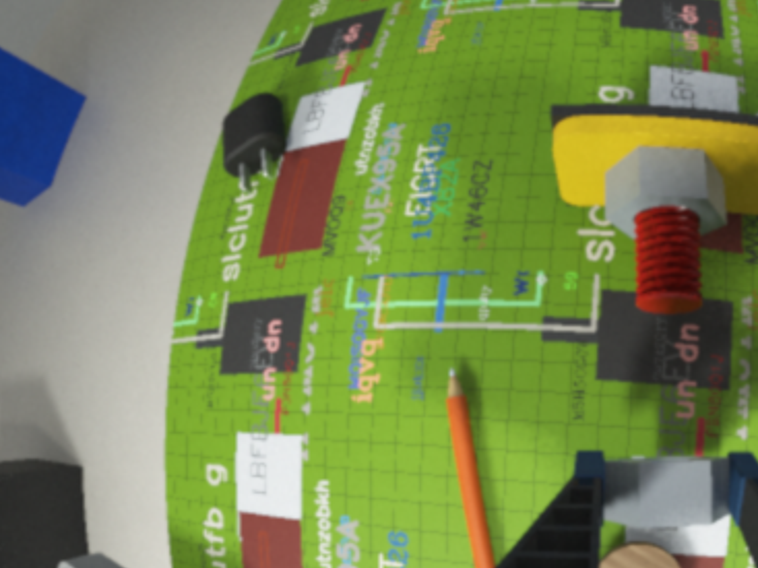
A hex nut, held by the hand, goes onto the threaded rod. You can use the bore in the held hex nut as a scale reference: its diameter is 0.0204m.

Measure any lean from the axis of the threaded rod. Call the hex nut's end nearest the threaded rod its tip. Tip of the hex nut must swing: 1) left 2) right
2
